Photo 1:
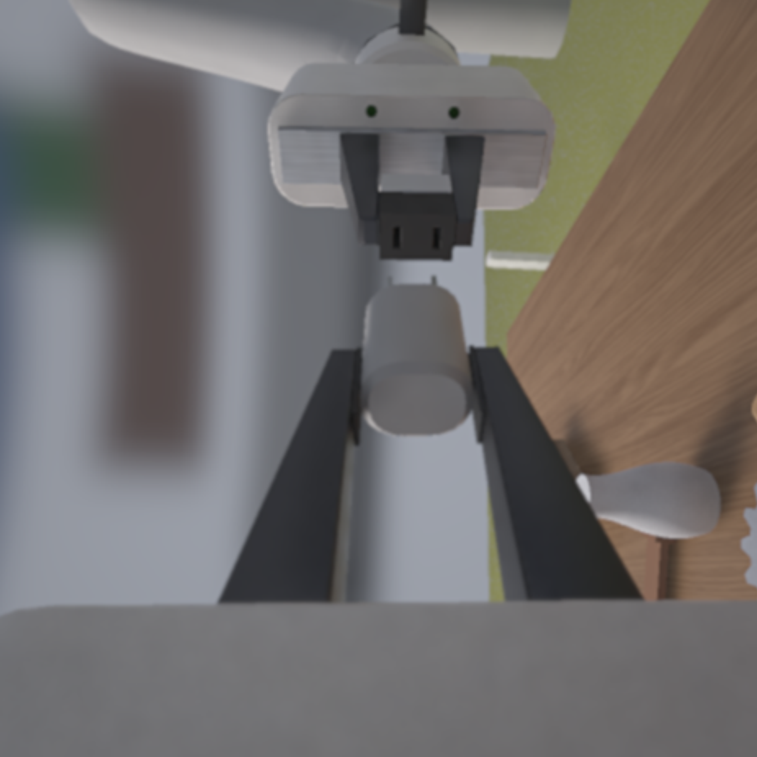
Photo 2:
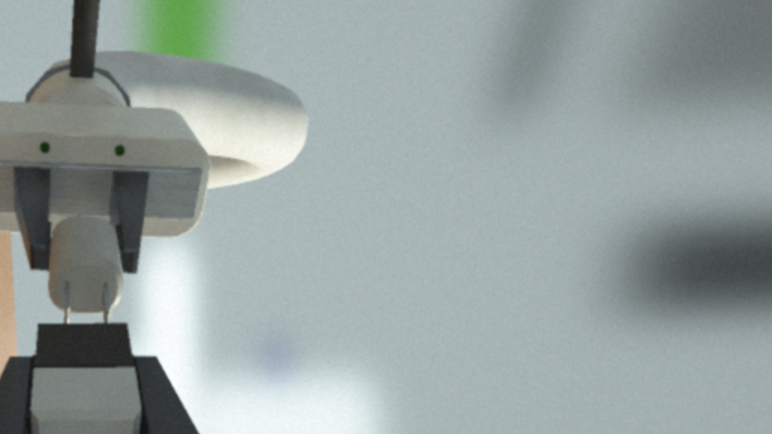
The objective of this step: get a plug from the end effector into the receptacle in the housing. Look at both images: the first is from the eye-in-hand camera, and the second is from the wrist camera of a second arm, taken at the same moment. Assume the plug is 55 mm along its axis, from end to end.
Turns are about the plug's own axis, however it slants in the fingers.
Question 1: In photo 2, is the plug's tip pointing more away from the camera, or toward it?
Toward
